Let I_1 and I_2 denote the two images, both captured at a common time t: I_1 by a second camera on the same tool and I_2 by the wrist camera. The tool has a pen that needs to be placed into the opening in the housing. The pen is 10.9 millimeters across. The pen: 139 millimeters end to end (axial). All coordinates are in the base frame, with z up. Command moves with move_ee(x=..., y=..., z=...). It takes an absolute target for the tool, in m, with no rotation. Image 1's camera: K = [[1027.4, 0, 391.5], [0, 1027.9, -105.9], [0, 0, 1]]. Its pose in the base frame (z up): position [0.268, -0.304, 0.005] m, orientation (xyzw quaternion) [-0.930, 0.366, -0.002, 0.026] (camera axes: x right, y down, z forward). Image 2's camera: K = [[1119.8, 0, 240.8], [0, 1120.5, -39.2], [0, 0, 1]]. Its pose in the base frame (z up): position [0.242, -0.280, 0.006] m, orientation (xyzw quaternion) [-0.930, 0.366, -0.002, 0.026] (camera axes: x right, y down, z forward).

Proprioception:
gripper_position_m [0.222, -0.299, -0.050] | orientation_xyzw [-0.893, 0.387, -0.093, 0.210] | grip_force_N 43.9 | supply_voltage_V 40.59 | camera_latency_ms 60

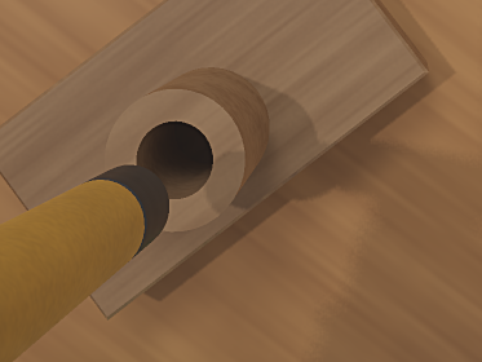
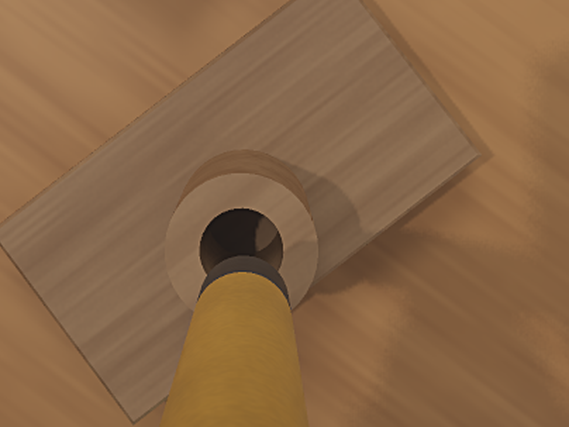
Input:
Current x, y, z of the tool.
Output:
[0.222, -0.299, -0.050]
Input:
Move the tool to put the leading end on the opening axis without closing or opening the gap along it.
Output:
move_ee(x=0.221, y=-0.299, z=-0.050)
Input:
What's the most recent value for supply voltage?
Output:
40.59 V
